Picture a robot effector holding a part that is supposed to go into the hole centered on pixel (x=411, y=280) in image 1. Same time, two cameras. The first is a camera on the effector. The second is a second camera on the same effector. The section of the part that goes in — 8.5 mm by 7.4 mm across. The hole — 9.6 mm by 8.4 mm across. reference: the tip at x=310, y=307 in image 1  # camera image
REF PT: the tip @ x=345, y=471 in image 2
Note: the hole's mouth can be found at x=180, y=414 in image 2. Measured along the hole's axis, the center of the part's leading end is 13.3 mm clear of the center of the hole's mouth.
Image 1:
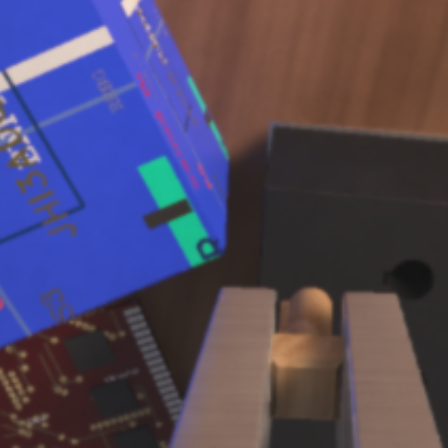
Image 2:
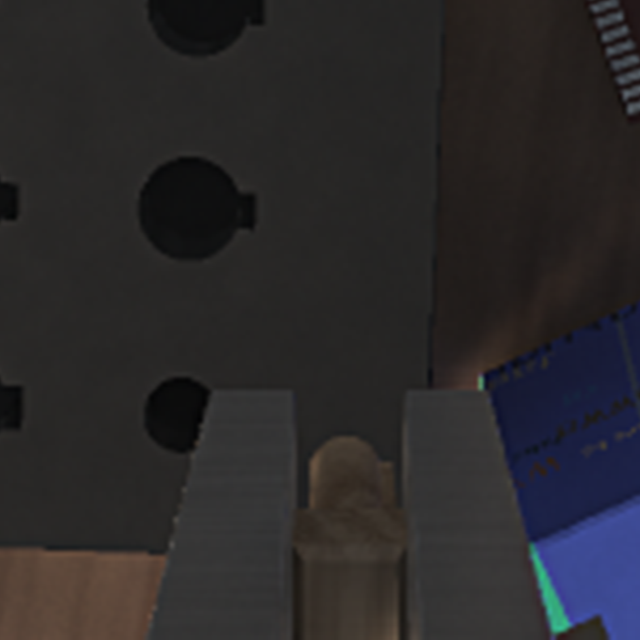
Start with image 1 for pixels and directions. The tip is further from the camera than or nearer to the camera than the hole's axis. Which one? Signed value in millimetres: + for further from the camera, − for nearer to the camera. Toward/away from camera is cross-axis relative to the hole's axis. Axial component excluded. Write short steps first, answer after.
Image 1: tip at x=310, y=307, hole at x=411, y=280
Image 2: tip at x=345, y=471, hole at x=180, y=414
Let g be the gap along the axis, d the offset away from image 1's camera, and s the offset to the right in image 1
s ≈ -18.4 mm
In image 1 it looks 0.9 mm out along the axis: 0.44 g + 0.89 d + 0.11 s = 0.9
In image 2 it looks 1.6 mm out along the axis: 0.39 g - 0.85 d + 0.35 s = 1.6
Solving: g = 13.4 mm, d = -3.3 mm
So: -3.3
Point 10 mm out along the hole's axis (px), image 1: x=417, y=304
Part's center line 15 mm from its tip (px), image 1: x=308, y=351
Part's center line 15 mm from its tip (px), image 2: x=348, y=542
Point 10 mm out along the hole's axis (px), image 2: x=171, y=454
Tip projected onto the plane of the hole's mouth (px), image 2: x=345, y=418
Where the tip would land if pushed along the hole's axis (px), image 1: x=310, y=274
